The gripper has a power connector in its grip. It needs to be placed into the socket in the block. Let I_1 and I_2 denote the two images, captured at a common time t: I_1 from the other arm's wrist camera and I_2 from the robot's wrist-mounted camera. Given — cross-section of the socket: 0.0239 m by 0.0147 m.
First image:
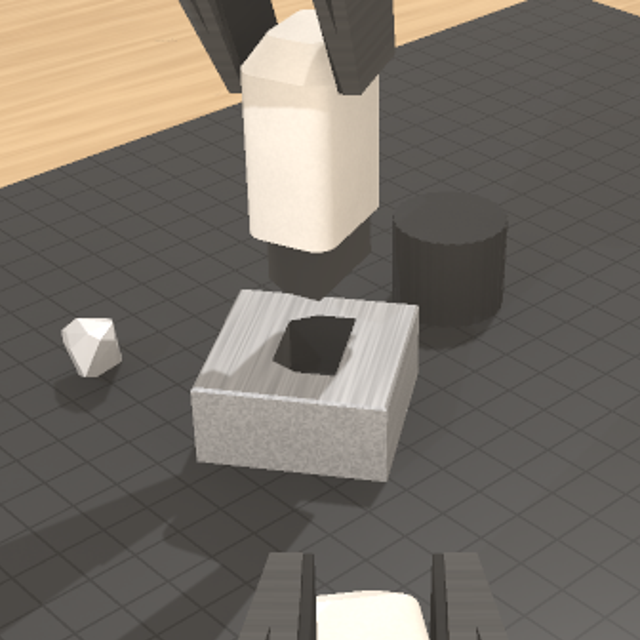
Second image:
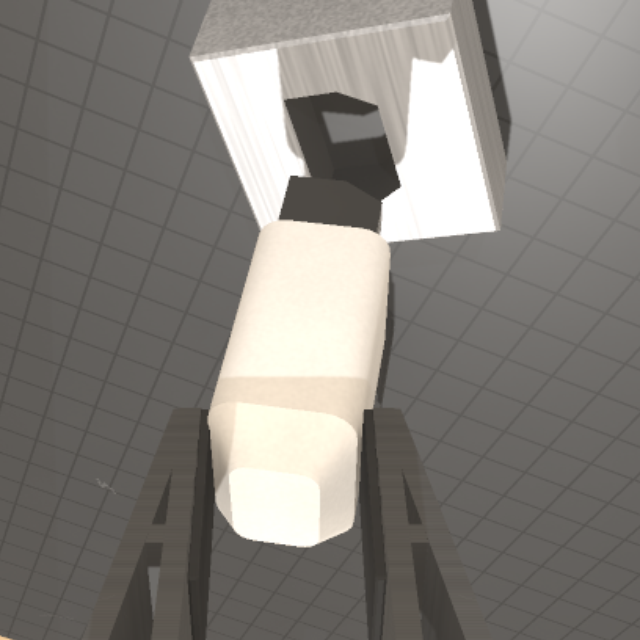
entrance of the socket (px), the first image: (313, 343)
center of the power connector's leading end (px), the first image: (316, 269)
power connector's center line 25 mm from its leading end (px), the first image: (313, 161)
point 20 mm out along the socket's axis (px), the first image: (310, 262)
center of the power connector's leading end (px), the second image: (335, 236)
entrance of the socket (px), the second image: (346, 152)
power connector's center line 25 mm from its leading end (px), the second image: (310, 352)
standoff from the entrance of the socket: 16.2 mm
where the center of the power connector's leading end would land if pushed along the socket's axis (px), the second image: (350, 171)
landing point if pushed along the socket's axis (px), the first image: (318, 334)

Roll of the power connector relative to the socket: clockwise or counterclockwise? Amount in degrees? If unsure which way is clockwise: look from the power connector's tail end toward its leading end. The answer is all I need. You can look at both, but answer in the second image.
clockwise, 16°

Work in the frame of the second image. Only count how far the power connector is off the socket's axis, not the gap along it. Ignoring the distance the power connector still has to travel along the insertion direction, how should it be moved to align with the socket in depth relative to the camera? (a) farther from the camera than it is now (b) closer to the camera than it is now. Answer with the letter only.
b

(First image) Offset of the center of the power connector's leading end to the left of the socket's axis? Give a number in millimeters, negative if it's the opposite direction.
-1.2

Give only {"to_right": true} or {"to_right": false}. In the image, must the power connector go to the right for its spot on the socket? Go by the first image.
{"to_right": false}

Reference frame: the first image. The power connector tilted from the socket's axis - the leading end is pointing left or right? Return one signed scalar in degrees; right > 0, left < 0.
0
